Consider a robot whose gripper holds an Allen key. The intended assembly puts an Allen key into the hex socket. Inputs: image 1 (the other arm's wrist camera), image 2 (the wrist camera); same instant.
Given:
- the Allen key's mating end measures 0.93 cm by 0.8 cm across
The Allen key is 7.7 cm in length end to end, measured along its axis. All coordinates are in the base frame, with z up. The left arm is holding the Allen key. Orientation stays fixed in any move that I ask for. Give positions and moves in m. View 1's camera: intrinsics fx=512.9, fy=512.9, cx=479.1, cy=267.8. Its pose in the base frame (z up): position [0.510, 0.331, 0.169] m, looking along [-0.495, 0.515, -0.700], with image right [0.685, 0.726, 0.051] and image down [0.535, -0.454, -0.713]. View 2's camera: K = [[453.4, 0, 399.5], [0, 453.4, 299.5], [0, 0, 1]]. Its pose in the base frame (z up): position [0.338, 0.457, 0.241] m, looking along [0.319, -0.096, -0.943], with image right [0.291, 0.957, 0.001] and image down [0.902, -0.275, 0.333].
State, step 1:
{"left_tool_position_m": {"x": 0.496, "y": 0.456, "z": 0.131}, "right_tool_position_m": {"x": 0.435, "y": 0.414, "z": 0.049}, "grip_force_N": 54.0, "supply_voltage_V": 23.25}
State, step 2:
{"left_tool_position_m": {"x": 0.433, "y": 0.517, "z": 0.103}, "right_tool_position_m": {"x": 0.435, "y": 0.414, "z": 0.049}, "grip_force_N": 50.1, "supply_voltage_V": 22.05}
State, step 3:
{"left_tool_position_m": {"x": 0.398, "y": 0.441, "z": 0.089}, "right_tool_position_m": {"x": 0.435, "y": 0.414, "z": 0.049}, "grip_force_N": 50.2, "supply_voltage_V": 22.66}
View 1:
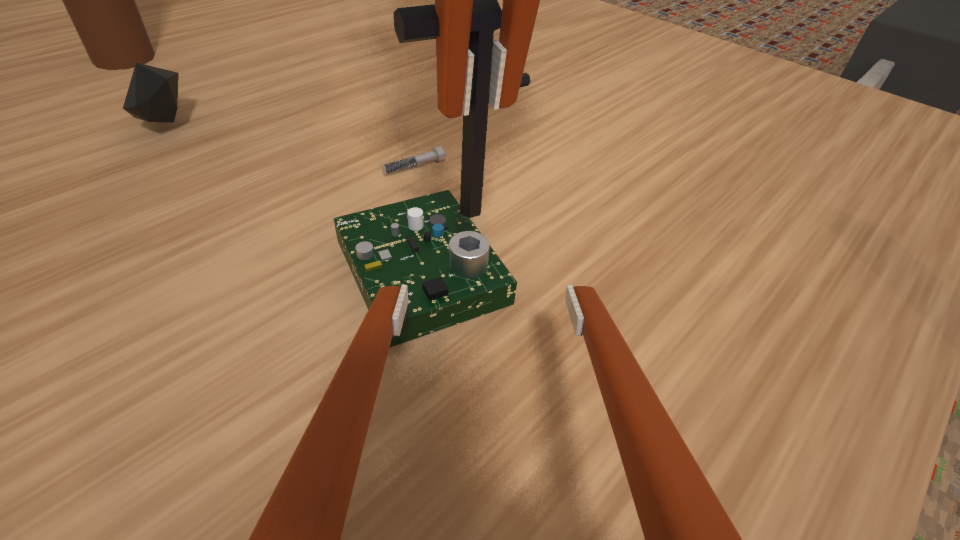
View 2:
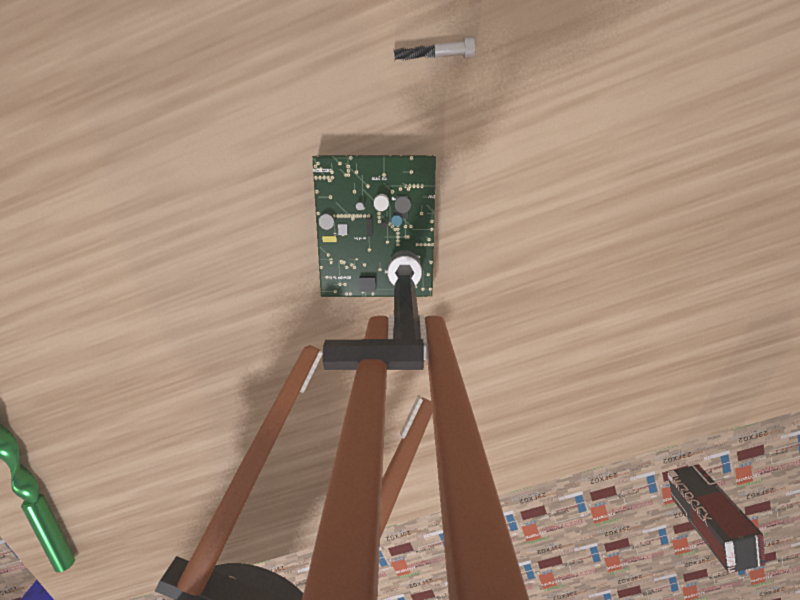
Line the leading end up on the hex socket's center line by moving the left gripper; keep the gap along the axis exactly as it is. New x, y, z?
{"x": 0.398, "y": 0.441, "z": 0.089}
